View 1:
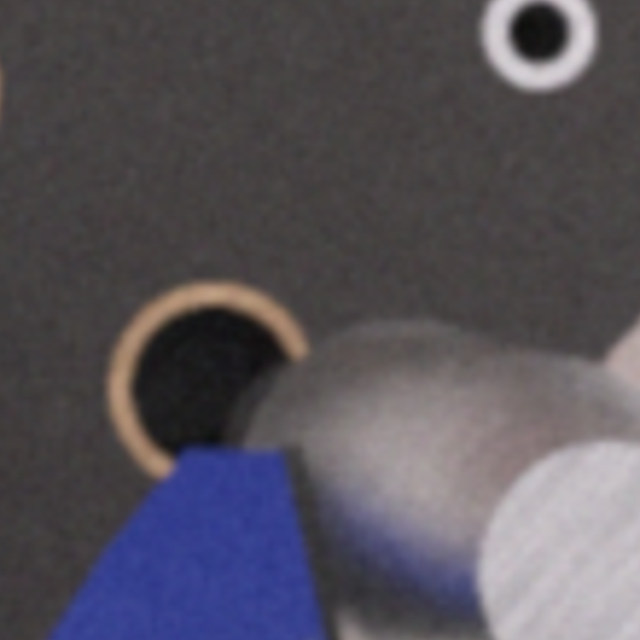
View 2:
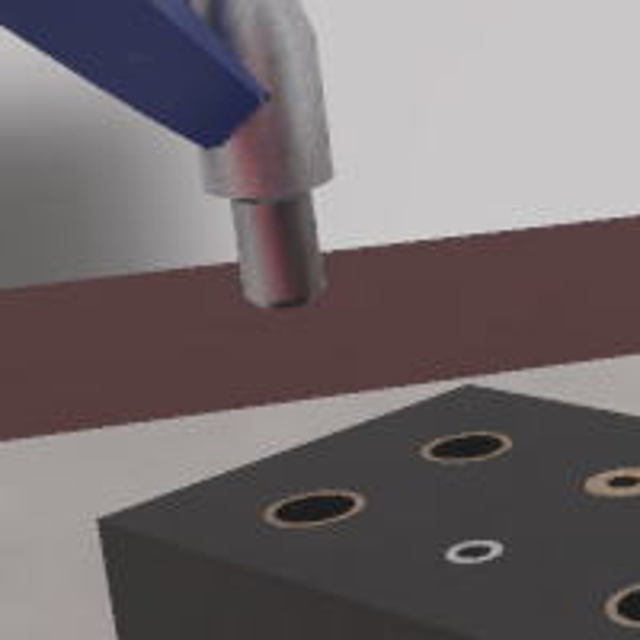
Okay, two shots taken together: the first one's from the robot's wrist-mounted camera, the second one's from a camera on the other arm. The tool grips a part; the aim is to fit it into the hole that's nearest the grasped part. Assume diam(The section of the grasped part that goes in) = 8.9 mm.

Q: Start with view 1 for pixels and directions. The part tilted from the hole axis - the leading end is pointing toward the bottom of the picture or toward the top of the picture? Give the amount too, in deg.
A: 0°
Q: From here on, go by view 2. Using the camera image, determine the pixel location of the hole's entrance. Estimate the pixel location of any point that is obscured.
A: (314, 508)
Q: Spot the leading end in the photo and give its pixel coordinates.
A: (286, 300)
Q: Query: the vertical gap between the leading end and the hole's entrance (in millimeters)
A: 25 mm
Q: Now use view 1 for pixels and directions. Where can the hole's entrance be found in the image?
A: (213, 387)
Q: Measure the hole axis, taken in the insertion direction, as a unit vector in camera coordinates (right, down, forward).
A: [-0.05, 0.00, 1.00]
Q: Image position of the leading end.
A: (307, 447)
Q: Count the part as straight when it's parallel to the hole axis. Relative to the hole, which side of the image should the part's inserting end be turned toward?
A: Right
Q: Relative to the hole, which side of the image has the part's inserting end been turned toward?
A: Left
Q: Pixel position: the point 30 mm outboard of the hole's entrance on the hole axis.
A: (326, 459)
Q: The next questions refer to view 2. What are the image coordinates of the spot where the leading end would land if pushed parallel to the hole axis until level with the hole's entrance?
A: (314, 508)
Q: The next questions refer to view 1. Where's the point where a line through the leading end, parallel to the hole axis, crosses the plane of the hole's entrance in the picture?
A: (214, 388)
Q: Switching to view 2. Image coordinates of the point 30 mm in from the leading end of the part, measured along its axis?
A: (248, 38)
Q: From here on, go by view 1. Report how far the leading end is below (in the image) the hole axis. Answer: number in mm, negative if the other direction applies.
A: 0
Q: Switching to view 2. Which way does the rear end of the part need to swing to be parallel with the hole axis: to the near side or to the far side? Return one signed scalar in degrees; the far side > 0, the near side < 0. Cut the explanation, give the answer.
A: +5
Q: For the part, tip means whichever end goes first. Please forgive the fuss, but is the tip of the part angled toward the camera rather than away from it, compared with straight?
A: No
